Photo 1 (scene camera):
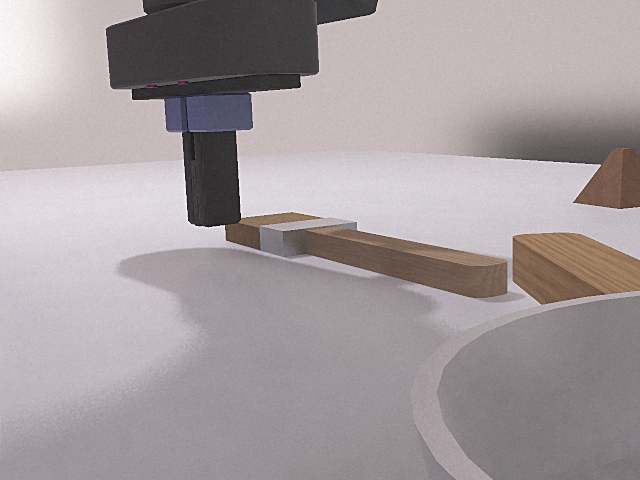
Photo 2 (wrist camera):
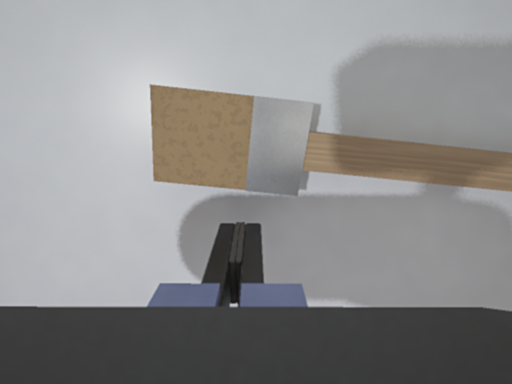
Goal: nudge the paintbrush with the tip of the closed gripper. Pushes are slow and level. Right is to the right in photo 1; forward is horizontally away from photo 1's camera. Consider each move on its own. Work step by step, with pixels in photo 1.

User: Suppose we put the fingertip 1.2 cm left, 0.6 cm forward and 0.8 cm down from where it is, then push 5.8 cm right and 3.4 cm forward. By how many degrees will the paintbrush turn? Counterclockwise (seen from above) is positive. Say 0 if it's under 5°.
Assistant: Center of mass: [329, 241]
Path: [193, 238] to [307, 224]
Looking along the push, its line passes 4.5 cm left of the center of mass.
Pushing on the left turns it clockwise.
Answer: -21

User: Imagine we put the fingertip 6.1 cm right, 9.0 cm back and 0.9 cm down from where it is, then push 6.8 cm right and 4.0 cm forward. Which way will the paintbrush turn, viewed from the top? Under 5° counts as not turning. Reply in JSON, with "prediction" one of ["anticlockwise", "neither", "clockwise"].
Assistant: Center of mass: [329, 241]
Path: [342, 271] to [493, 247]
Looking along the push, its line passes 7.4 cm right of the center of mass.
Pushing on the right turns it counterclockwise.
Answer: {"prediction": "anticlockwise"}
